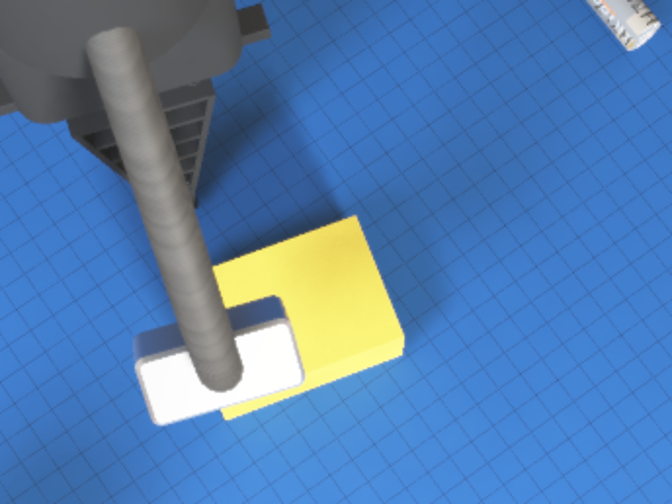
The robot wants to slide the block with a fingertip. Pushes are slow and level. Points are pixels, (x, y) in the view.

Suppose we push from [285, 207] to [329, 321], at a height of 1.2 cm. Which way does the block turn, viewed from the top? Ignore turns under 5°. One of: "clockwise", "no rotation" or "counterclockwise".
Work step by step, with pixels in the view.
In the view, it goes mostly down.
The center of mass is at [290, 319].
The push's line passes right of the center of mass.
Pushing down, right of the center of mass, turns it clockwise.
Answer: clockwise
